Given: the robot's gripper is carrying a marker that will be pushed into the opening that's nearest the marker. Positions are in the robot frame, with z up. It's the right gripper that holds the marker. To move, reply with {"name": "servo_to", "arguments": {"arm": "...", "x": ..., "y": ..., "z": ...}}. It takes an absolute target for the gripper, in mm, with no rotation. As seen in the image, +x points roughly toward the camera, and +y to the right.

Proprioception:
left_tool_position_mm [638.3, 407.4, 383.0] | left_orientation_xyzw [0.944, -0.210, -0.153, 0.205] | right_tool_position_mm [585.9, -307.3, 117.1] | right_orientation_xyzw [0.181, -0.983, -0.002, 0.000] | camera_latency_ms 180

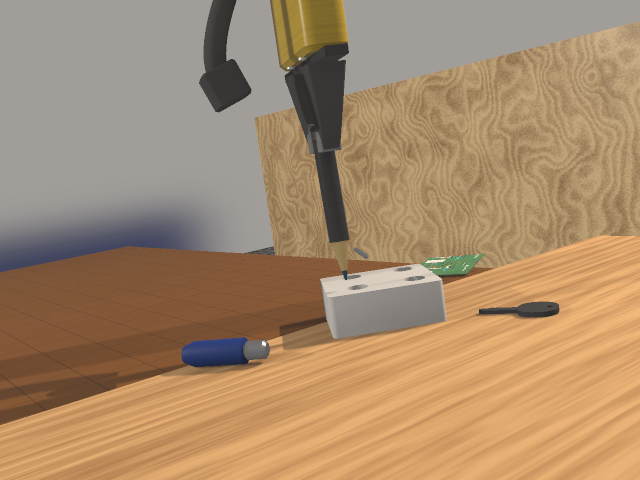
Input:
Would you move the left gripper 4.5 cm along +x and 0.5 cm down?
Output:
{"name": "servo_to", "arguments": {"arm": "left", "x": 683.3, "y": 407.4, "z": 378.0}}
